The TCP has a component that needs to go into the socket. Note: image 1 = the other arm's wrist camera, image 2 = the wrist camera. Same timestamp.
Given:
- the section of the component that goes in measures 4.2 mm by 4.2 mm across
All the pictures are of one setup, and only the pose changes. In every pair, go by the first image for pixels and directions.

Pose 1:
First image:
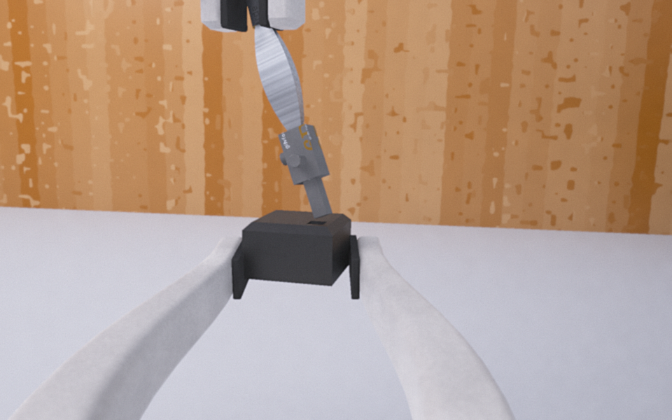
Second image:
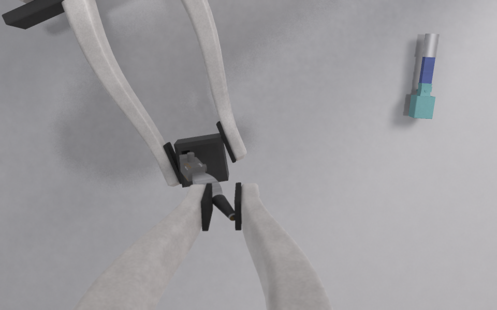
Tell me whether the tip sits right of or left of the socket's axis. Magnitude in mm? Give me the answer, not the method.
2 mm right

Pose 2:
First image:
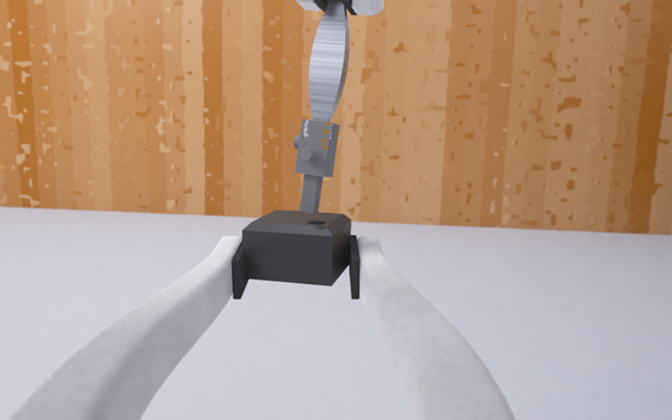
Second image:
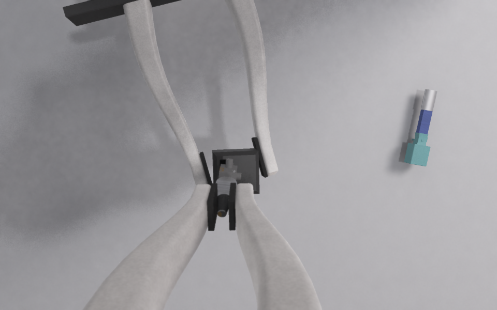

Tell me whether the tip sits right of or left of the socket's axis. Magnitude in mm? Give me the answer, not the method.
2 mm left

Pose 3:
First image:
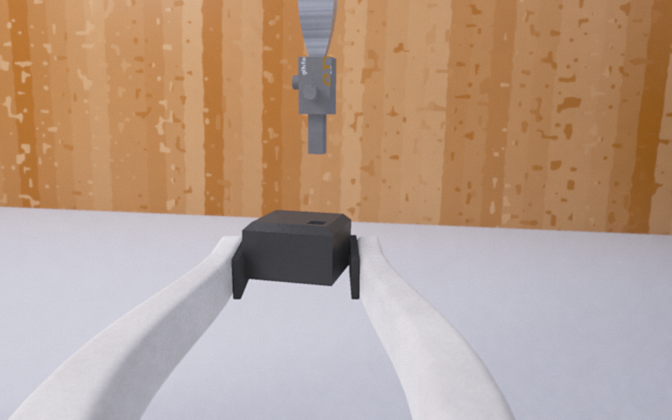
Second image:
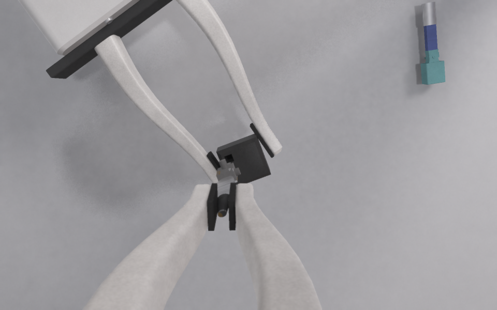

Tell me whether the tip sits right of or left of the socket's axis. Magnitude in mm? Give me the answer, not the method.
0 mm
